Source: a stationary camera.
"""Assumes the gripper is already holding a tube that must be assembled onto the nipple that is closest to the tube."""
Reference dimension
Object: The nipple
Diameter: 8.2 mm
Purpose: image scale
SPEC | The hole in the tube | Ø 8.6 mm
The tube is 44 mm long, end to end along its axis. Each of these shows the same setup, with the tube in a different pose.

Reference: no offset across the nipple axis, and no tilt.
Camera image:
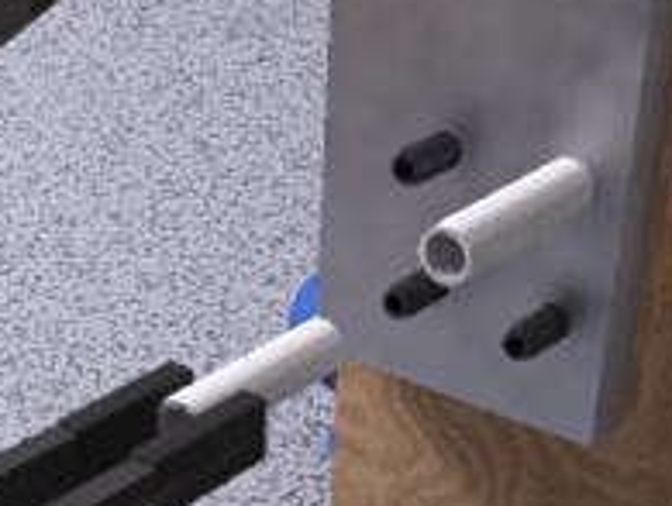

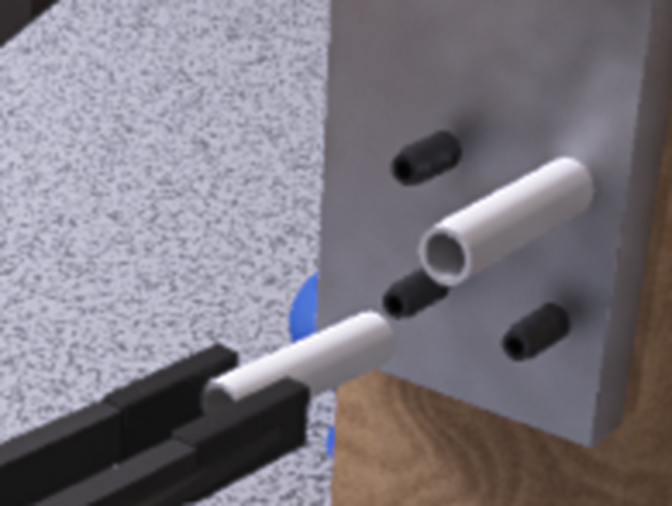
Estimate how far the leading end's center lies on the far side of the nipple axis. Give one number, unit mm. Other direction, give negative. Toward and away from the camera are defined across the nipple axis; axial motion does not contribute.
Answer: -2.8
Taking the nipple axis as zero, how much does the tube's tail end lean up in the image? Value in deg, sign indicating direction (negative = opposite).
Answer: 4
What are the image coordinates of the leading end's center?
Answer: (375, 338)
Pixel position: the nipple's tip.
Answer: (394, 304)

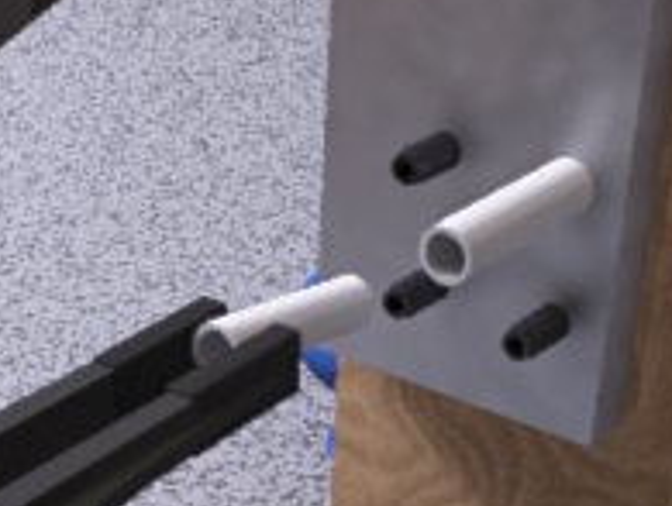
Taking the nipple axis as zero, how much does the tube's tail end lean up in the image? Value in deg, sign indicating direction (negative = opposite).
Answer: 6
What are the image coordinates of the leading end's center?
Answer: (352, 302)
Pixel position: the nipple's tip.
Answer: (394, 304)

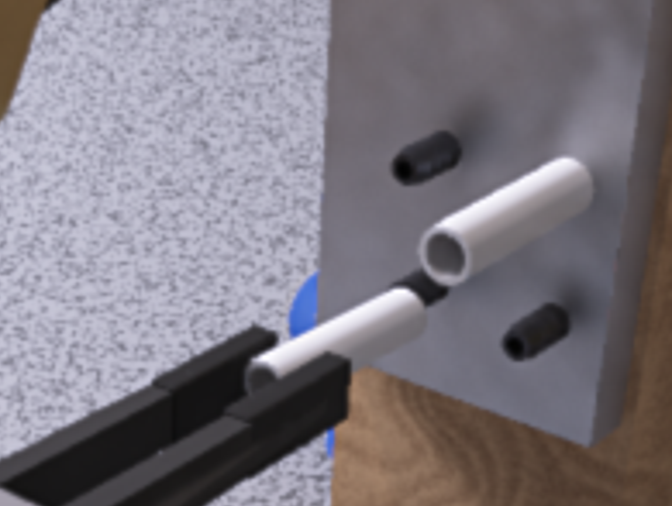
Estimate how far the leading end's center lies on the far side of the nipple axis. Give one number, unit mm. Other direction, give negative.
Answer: -2.9
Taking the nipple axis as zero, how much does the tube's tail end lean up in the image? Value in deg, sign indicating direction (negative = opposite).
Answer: 2
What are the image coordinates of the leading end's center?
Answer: (406, 314)
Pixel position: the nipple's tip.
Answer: (394, 304)

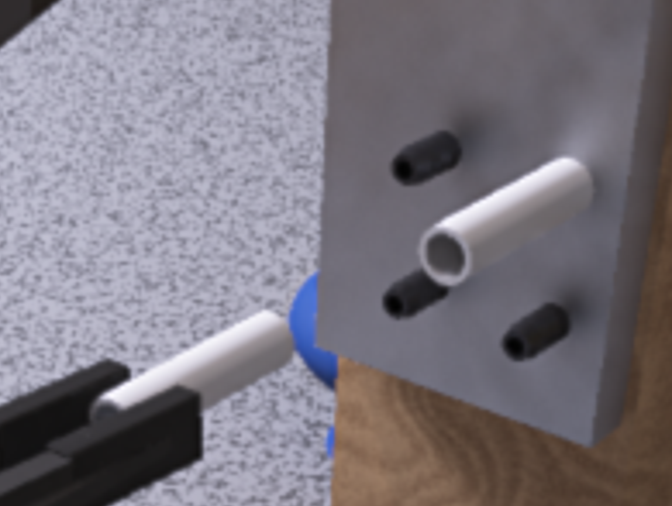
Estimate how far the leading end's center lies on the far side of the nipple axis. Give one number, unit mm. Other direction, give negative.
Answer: -5.0
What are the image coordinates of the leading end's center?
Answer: (273, 338)
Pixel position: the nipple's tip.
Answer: (394, 304)

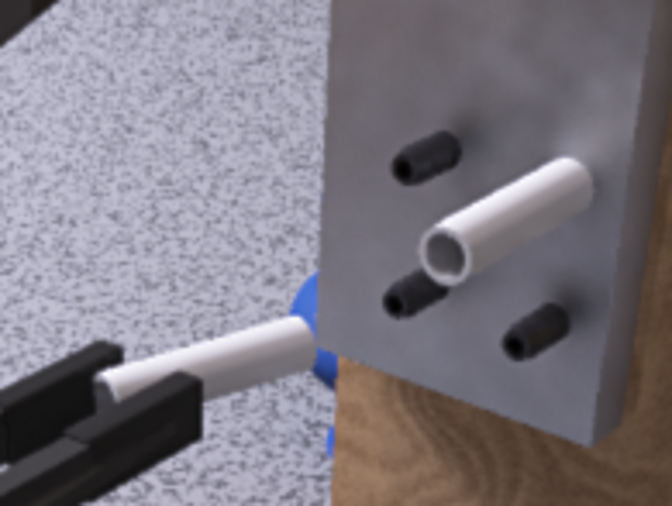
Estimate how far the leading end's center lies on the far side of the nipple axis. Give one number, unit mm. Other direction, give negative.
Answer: 0.9
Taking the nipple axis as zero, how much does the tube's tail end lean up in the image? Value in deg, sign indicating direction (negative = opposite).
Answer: 11
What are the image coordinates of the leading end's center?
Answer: (301, 343)
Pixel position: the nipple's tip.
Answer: (394, 304)

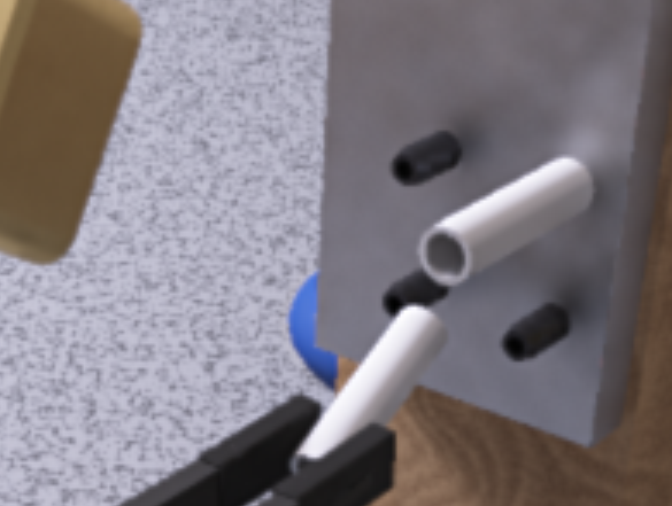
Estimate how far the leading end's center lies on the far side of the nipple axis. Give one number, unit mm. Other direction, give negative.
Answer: -6.0
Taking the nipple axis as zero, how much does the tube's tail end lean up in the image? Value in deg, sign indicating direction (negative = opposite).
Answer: -18
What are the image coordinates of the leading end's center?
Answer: (424, 327)
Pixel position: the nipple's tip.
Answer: (394, 304)
